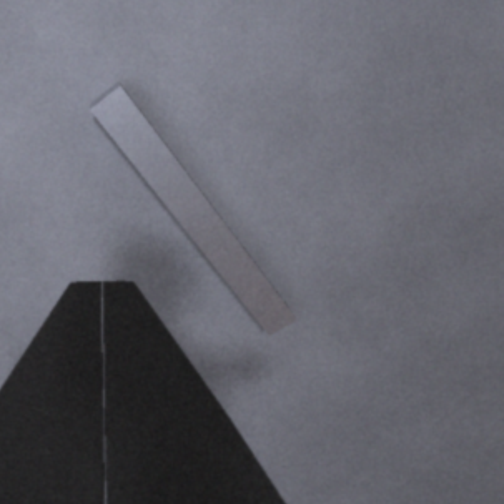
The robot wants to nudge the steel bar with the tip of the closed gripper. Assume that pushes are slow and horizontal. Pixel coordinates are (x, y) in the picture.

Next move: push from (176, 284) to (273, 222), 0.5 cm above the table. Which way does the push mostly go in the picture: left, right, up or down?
right

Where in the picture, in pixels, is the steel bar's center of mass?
(199, 217)

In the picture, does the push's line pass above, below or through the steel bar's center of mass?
Below it

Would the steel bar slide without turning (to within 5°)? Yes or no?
No
